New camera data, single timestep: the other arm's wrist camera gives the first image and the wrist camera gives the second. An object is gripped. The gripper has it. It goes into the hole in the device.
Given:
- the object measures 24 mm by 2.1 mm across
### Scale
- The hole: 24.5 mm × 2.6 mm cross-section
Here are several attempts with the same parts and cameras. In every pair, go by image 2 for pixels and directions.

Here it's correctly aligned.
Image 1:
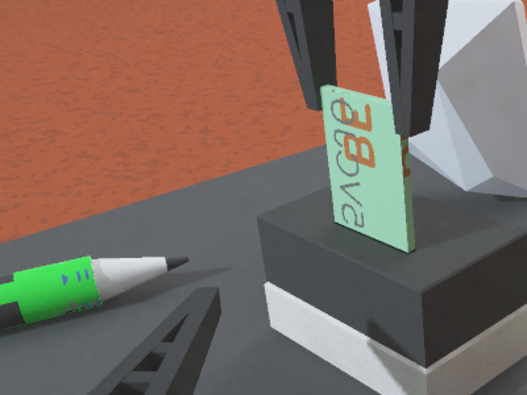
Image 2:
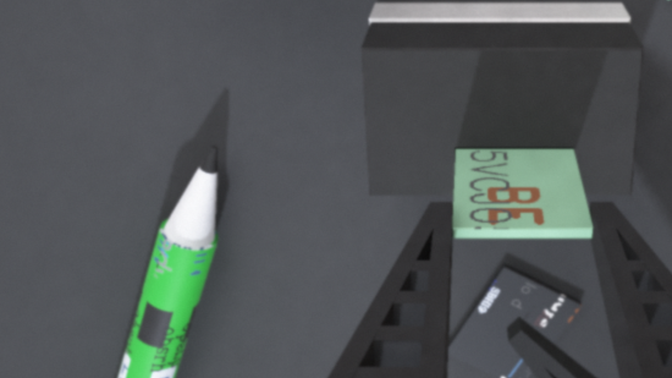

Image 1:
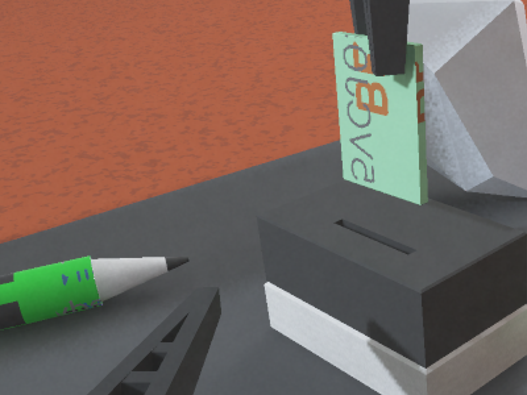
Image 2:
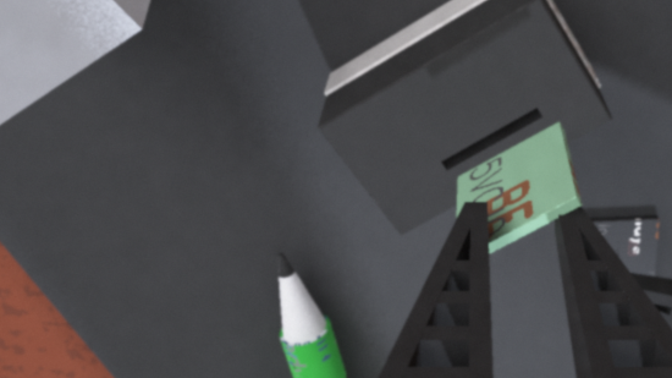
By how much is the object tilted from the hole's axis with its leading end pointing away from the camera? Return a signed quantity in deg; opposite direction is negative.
2
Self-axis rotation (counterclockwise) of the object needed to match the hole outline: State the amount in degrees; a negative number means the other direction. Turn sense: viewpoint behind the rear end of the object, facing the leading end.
0

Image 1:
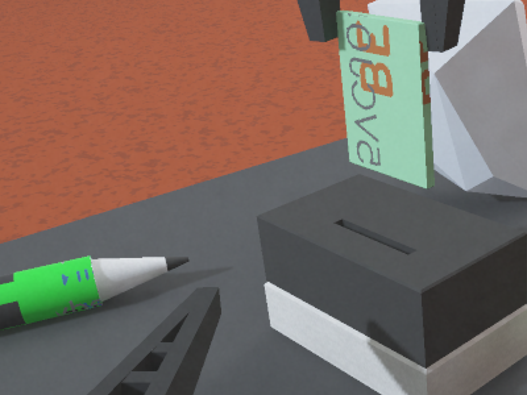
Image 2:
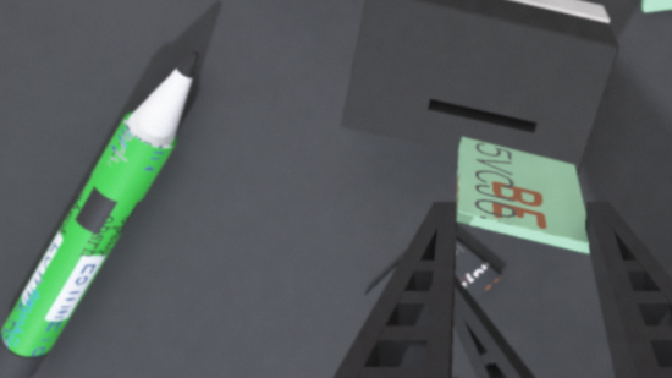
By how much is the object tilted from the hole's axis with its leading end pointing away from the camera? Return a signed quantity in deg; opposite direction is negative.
1
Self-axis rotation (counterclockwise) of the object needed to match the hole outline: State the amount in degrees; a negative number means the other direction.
2

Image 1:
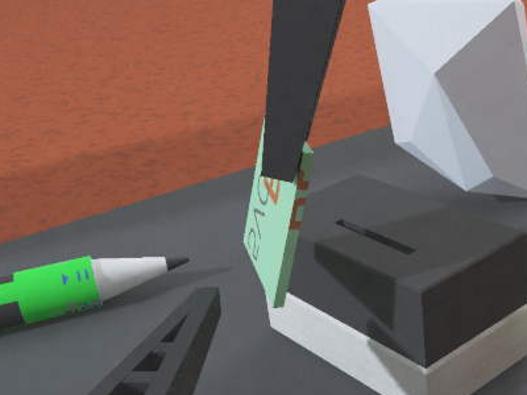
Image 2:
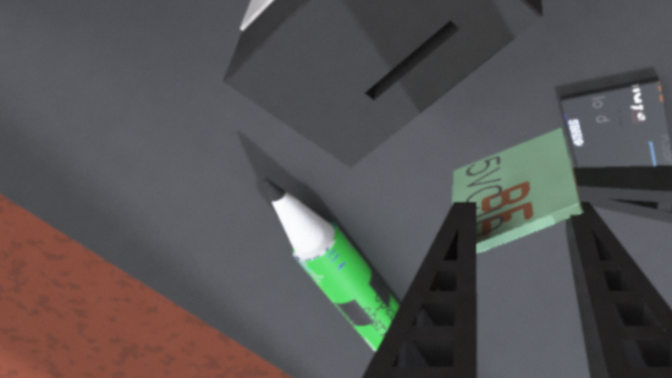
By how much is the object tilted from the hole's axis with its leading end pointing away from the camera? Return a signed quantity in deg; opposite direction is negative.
17
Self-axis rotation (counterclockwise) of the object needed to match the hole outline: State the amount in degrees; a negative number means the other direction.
21

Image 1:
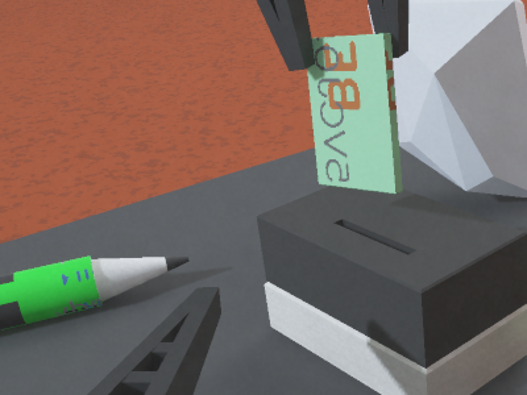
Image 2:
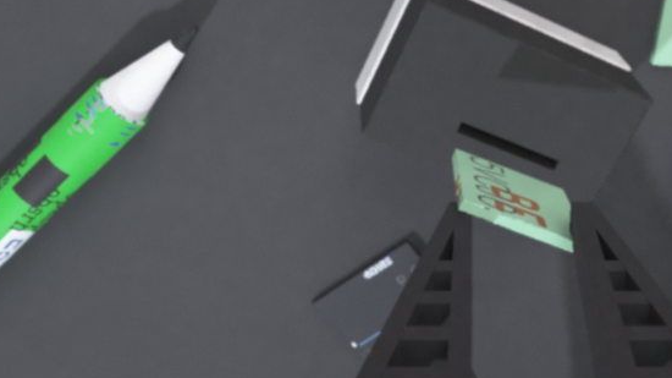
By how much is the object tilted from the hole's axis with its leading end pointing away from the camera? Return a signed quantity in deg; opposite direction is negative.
12
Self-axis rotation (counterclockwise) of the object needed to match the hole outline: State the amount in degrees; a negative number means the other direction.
-3

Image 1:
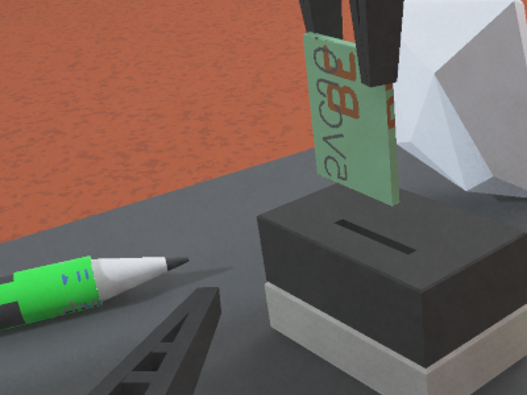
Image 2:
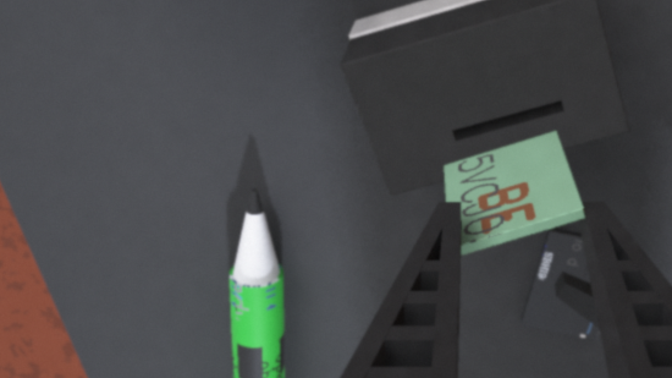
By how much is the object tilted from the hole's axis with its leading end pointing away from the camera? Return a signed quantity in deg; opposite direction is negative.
-1
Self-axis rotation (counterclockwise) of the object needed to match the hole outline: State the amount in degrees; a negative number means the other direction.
-1
